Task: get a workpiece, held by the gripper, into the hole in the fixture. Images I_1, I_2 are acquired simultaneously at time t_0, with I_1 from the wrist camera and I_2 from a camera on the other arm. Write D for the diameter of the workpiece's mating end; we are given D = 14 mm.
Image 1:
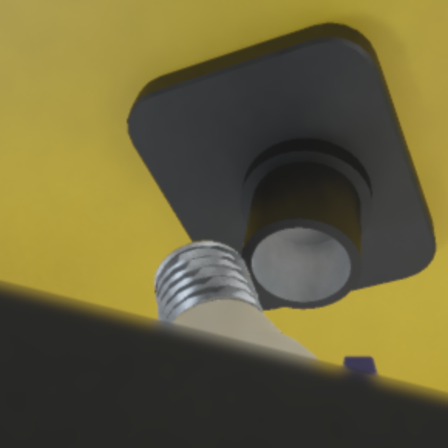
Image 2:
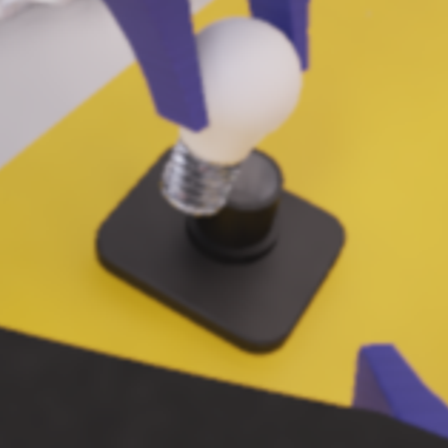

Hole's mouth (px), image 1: [301, 266]
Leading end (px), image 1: [200, 276]
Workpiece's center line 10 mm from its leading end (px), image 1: [212, 321]
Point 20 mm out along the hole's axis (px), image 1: [292, 371]
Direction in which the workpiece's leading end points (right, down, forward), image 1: [-0.30, -0.52, 0.80]
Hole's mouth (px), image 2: [243, 176]
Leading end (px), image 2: [191, 194]
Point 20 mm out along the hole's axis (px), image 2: [257, 114]
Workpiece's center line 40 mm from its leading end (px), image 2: [257, 31]
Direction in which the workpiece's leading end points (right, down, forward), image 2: [-0.27, 0.79, 0.56]
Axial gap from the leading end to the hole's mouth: 3 mm
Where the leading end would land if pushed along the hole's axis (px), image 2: [189, 204]
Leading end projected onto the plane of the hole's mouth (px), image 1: [204, 260]

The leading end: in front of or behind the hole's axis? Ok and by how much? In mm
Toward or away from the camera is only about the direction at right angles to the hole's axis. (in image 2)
In front, 11 mm

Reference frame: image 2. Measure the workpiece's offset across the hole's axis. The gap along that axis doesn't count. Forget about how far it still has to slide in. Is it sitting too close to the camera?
Yes

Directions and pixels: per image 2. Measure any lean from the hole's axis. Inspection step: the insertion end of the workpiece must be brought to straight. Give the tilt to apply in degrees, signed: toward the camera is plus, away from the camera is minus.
-16.9°

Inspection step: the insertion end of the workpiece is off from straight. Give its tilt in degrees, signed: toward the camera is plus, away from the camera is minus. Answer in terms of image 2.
16.9°

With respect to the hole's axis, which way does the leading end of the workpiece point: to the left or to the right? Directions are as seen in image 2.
Left

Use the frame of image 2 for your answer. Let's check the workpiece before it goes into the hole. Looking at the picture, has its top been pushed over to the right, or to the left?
Right
